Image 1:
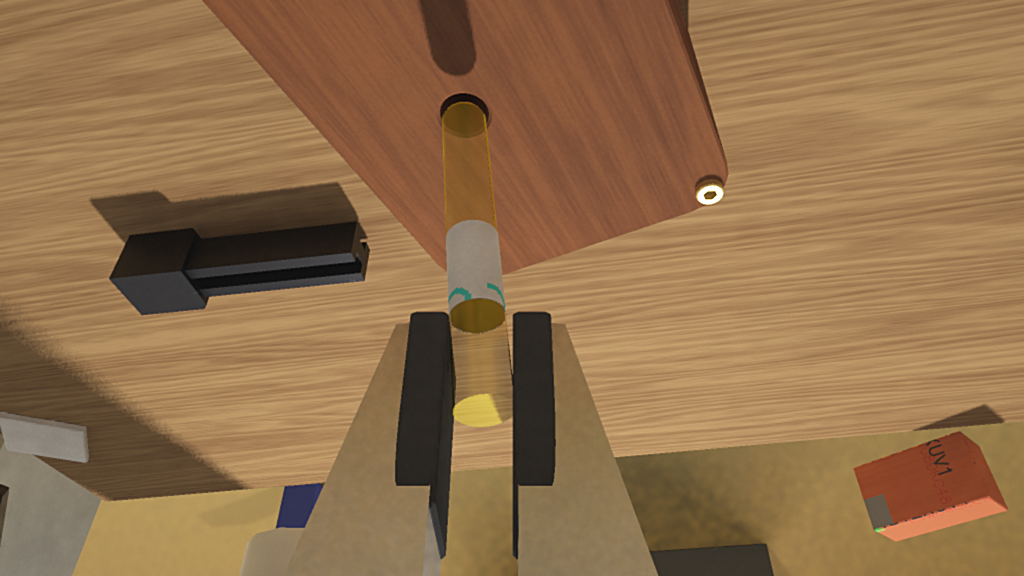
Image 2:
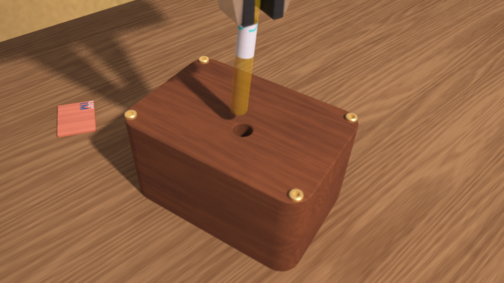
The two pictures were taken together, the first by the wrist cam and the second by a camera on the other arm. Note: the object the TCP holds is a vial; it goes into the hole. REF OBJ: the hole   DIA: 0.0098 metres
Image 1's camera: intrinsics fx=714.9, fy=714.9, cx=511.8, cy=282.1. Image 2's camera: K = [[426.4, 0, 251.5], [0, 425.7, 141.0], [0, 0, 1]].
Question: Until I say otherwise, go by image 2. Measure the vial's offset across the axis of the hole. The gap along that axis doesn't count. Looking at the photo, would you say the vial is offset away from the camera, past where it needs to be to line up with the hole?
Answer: Yes

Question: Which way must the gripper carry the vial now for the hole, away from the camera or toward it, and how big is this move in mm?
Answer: Toward the camera, 5 mm.

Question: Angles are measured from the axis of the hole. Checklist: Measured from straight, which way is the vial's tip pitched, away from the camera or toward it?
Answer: The tip is pitched 3° toward the camera.

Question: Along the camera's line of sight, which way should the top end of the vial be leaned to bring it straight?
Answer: Toward the camera

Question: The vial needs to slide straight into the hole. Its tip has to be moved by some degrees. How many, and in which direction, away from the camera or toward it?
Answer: 3 degrees, away from the camera.

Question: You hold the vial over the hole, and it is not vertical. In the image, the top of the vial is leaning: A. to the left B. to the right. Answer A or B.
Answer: B

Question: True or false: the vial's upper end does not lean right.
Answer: false

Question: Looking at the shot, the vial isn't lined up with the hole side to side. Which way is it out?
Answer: Left

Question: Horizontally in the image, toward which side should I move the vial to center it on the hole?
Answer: The right.

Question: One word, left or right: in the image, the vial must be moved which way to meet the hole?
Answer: right
